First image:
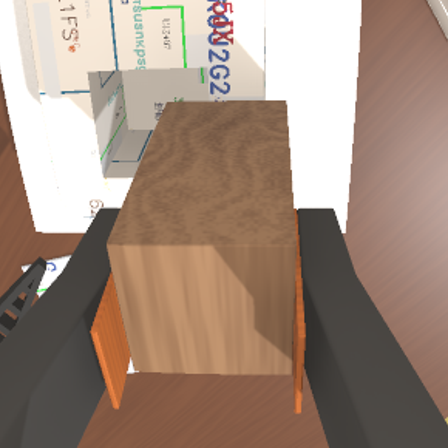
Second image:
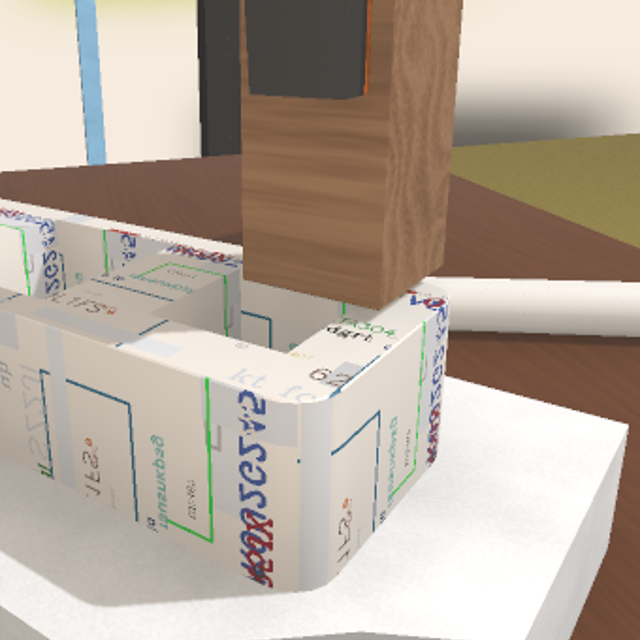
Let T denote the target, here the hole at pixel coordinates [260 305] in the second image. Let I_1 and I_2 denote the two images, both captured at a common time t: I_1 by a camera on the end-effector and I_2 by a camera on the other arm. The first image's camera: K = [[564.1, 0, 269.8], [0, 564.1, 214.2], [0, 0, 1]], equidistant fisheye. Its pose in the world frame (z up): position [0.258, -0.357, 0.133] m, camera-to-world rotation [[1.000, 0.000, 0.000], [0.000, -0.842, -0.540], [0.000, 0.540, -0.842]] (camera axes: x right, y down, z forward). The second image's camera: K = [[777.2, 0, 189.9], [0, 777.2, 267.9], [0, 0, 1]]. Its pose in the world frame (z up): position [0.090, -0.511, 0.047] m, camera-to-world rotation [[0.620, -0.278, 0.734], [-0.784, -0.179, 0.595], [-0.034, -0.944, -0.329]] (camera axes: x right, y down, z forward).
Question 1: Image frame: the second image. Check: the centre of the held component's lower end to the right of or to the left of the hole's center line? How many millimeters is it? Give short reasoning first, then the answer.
Tip at [344, 272], hole at [260, 305]
Gap along the axis ≈ 2.5 mm
Pushed straight in, it lands at [343, 282]
Its miss has a component of 83.4 px to the right
Scale that way ≈ 4.45 px/mm
Offset = 83.4 / 4.45 = 18.7 mm
Answer: 18.7 mm right

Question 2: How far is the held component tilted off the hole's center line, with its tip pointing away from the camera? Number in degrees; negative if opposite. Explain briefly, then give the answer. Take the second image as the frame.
If it were straight, the held component would be seen about 70° from end-on
It's seen about 70° from end-on
Its tail end leans 70 - 70 = 0°
Answer: 0

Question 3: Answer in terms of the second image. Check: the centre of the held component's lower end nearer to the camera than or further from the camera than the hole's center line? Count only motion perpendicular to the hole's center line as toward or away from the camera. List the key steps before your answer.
The second image: tip at [344, 272], hole at [260, 305]
The first image: tip at [228, 154], hole at [151, 125]
Let g be the gap along the axis, d the offset away from the second image's camera, and s the offset to the right in the second image
s ≈ 18.7 mm
In the second image it looks 7.6 mm out along the axis: 0.93 g + 0.37 d - 0.02 s = 7.6
In the first image it looks -1.8 mm out along the axis: 0.44 g - 0.76 d + 0.47 s = -1.8
Solving: g = 2.5 mm, d = 15.4 mm
Answer: Further
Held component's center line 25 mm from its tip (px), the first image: [222, 197]
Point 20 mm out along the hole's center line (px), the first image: [137, 156]
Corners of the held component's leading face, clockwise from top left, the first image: [166, 101], [286, 100], [285, 203], [176, 203]
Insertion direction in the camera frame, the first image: [0.00, -0.54, 0.84]
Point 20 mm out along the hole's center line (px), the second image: [259, 217]
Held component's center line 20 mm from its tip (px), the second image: [347, 189]
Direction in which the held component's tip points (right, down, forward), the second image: [0.03, 0.94, 0.33]
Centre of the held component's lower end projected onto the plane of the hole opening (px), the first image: [228, 150]

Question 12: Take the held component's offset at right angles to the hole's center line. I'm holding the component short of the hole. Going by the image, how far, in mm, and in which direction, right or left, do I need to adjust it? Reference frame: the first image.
24.2 mm, left

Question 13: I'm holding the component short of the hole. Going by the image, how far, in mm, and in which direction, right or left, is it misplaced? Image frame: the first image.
24.2 mm, right
